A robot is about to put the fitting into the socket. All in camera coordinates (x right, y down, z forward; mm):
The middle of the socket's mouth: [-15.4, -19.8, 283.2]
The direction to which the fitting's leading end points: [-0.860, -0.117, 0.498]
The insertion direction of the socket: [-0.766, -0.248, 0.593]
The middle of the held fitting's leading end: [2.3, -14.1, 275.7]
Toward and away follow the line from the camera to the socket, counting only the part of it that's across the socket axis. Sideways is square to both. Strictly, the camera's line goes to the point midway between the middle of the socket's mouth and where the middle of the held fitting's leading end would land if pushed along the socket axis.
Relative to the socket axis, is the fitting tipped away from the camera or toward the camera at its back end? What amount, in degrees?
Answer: 7 deg away
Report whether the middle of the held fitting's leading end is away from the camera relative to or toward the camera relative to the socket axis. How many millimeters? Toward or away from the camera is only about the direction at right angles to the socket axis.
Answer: 5 mm away
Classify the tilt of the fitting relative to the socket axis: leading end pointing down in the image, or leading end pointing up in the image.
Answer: down
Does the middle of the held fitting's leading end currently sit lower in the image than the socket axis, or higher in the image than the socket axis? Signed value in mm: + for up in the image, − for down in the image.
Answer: 0
